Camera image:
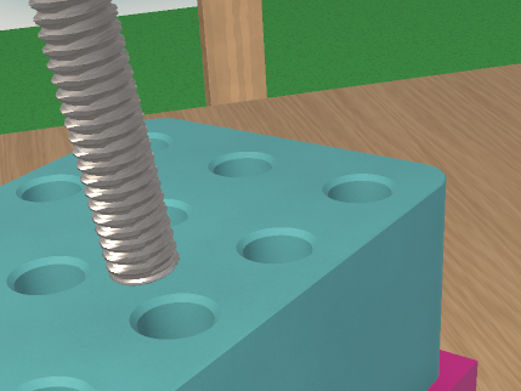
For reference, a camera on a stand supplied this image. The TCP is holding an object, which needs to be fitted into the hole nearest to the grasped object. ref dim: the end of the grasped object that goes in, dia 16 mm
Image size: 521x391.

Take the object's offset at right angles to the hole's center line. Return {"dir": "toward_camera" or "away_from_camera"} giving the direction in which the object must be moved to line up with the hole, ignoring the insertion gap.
{"dir": "toward_camera"}

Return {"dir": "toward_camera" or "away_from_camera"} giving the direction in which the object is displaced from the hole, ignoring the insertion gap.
{"dir": "away_from_camera"}

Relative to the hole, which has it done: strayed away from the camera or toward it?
away

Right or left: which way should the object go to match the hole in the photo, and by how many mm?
Right, 5.3 mm

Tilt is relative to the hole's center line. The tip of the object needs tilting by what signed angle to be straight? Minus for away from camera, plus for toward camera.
+2°

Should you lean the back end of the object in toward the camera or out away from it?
away

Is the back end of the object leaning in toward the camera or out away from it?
toward

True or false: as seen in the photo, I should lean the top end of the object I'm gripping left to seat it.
False

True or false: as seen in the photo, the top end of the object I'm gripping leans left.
True

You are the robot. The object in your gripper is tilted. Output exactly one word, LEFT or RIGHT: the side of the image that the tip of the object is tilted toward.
RIGHT
